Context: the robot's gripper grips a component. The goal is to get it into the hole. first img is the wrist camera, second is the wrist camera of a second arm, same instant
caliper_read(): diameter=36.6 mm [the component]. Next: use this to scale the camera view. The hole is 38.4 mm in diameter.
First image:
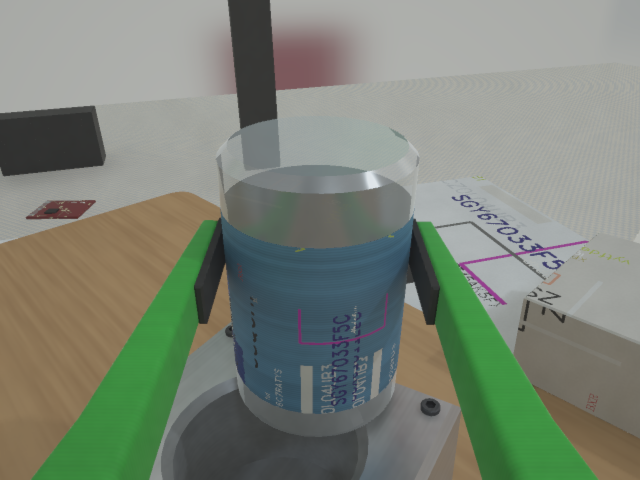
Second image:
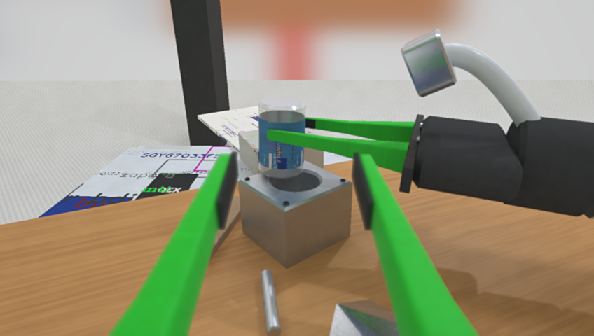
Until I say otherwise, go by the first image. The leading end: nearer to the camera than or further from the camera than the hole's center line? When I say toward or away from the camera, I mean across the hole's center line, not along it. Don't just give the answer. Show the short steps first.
The first image: leading end at (316,378), hole at (266,439)
The second image: leading end at (281,170), hole at (295,179)
Let g be the gap along the axis, d the offset away from the first image's camera, and s the offset to the right in the first image
s ≈ 12.0 mm
In the first image it looks 11.6 mm out along the axis: 0.67 g + 0.74 d - 0.06 s = 11.6
In the second image it looks -12.1 mm across the axis (right is positive): -0.97 d + 0.26 s = -12.1
Solving: g = 1.1 mm, d = 15.7 mm
Final answer: further
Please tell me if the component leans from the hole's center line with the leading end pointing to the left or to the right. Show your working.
Leading end at (316,378)
50 mm back along its center line: (317,182)
If it were straight, that would be at (308,178)
The difference has a component of 7.8 px to the right
At about 5.26 px/mm, that's 7.8 / 5.26 = 1.5 mm
Its top leans asin(1.5 / 50) = 2° that way, so its leading end points to the left
Final answer: left
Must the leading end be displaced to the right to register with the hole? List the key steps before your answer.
Leading end at (316,378), hole at (266,439)
Gap along the axis ≈ 1.0 mm
Pushed straight in, it lands at (316,381)
Its miss has a component of 54.3 px to the right
Scale that way ≈ 4.52 px/mm
Offset = 54.3 / 4.52 = 12.0 mm
Final answer: no
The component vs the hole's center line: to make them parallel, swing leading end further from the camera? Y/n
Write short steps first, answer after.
Leading end at (316,378)
50 mm back along its center line: (317,182)
If it were straight, that would be at (308,178)
The difference has a component of 4.3 px nearer to the camera
At about 1.89 px/mm, that's 4.3 / 1.89 = 2.3 mm
Its top leans asin(2.3 / 50) = 3° that way, so its leading end points further from the camera
Final answer: no
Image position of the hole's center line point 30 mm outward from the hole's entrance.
(253,321)
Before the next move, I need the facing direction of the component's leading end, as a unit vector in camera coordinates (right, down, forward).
[-0.01, 0.87, 0.49]
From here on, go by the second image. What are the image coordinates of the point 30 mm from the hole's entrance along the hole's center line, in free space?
(295,143)
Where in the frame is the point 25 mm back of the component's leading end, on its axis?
(281,141)
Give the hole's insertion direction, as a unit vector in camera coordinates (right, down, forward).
[0.02, 0.91, 0.41]
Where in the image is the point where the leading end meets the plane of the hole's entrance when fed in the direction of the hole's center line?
(281,171)
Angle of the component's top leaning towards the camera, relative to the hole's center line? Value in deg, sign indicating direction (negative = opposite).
-1
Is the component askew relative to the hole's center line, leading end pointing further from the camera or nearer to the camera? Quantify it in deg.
1° nearer
